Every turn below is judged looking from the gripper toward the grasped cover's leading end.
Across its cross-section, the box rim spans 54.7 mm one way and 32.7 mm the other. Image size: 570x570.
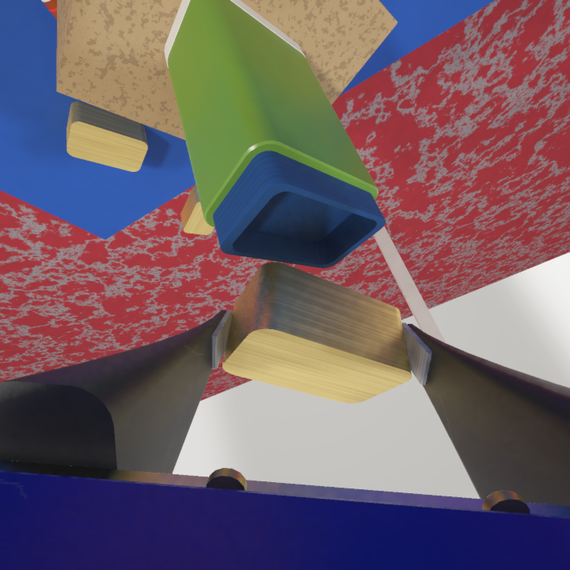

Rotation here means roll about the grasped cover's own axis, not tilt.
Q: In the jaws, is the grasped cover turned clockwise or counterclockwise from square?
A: Clockwise

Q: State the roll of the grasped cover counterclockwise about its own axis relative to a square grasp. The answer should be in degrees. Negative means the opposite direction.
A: -24.7
